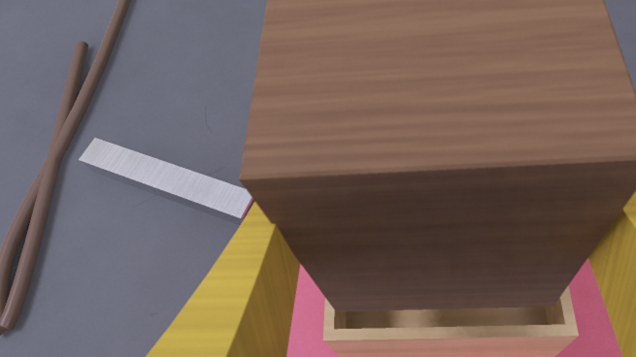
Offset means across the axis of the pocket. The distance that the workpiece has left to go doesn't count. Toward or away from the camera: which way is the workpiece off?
Toward the camera
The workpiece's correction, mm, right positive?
1.2 mm
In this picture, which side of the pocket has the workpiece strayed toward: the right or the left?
It has strayed toward the left.
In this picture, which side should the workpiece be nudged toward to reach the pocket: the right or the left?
It should be nudged toward the right.
